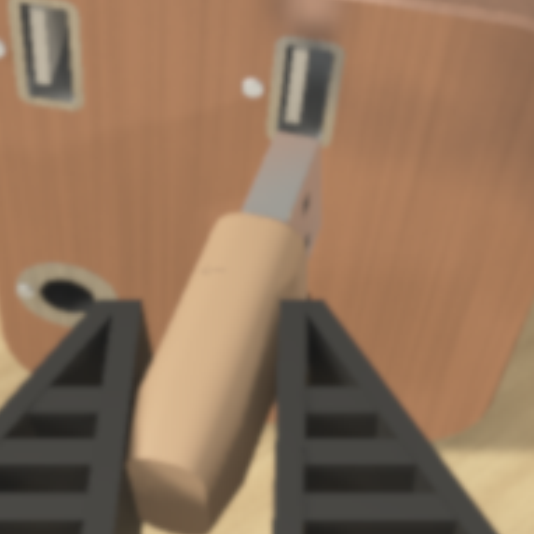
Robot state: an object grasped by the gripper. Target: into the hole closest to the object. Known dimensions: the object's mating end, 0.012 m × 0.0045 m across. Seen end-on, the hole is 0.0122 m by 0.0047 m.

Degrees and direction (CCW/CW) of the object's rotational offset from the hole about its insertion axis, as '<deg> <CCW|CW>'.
7 CCW
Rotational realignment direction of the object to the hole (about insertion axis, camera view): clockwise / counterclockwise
clockwise
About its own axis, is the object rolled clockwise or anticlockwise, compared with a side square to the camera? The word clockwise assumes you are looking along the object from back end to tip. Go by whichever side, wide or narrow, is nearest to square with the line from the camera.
Anticlockwise
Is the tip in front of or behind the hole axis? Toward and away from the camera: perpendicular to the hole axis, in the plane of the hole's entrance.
Behind
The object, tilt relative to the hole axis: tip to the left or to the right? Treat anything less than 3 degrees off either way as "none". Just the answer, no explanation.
Right
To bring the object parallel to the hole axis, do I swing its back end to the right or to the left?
Right
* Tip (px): (299, 179)
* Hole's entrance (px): (304, 94)
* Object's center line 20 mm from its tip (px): (237, 332)
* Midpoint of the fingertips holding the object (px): (216, 337)
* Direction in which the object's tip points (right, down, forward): [0.26, -0.75, 0.61]
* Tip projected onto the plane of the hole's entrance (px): (308, 120)
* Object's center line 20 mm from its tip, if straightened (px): (275, 343)
